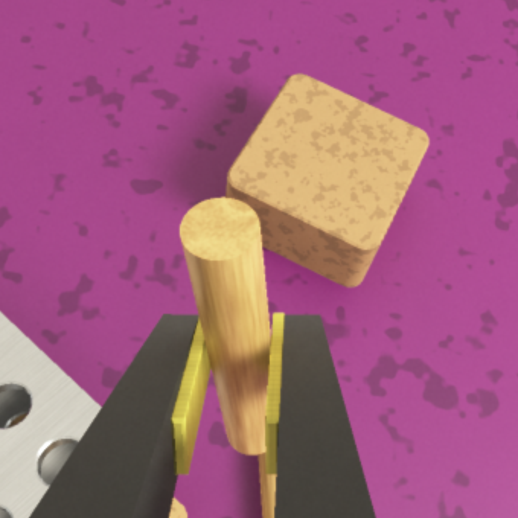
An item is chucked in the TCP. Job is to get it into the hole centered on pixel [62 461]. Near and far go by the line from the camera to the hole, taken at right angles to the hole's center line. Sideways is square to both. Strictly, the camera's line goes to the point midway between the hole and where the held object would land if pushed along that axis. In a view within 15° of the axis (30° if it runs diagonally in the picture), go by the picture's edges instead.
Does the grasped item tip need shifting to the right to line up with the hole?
No
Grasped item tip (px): (253, 430)
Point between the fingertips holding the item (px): (243, 335)
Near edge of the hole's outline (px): (69, 483)
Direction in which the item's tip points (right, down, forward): [0.01, 0.56, 0.83]
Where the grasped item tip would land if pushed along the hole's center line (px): (256, 455)
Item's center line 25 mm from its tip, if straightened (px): (247, 379)
